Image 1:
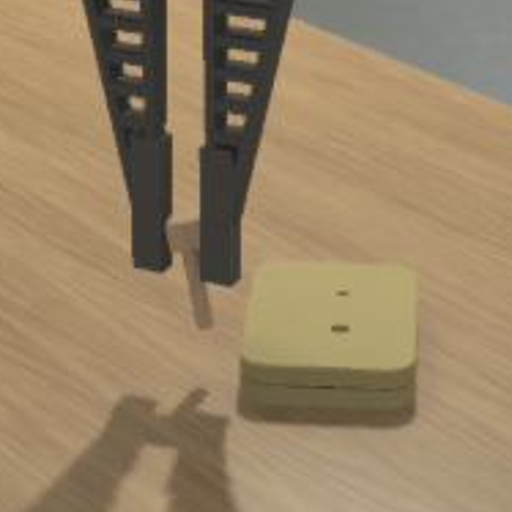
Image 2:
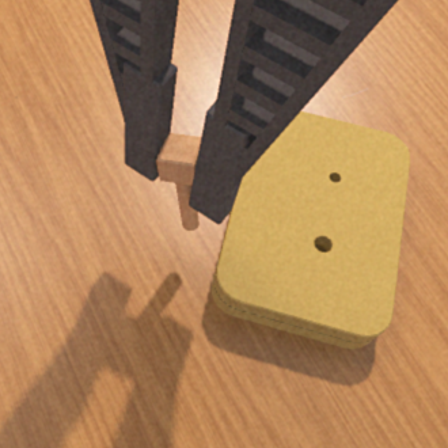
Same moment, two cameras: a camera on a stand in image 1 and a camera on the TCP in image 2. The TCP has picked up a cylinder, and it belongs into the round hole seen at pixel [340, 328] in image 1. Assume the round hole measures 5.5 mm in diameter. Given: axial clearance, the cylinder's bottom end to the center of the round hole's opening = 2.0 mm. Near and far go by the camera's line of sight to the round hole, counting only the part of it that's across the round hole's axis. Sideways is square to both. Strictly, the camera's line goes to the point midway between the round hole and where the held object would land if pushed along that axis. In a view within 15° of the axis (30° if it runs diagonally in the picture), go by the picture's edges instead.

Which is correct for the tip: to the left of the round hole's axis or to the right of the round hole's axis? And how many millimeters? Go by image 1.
left, 39.9 mm
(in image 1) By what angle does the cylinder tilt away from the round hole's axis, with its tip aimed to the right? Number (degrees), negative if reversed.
11
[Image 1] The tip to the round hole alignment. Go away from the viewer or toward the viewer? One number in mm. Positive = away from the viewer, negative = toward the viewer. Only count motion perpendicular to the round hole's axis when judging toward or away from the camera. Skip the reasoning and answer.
3.9
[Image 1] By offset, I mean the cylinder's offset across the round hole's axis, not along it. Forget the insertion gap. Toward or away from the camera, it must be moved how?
Away from the camera
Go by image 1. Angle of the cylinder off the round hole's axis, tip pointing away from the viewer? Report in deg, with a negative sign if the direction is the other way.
-6
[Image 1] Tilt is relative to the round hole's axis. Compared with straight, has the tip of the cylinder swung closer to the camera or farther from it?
closer
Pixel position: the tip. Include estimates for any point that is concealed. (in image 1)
[205, 326]
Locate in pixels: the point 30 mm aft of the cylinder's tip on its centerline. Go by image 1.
[185, 231]
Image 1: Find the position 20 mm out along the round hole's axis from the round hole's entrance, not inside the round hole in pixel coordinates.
[342, 267]
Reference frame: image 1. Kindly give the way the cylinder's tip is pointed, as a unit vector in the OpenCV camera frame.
[0.19, 0.89, 0.41]
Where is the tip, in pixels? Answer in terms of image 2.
[190, 223]
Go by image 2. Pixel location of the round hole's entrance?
[323, 244]
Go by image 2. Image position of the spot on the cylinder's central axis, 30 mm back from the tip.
[181, 158]
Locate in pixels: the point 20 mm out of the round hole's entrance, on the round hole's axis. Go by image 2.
[345, 213]
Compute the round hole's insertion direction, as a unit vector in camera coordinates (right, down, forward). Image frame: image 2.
[-0.03, 0.45, 0.89]
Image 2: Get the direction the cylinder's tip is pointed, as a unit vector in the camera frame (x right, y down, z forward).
[0.14, 0.56, 0.82]
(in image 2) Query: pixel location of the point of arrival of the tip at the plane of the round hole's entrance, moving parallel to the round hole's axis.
[190, 226]
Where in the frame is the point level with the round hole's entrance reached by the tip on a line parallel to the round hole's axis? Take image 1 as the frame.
[205, 332]
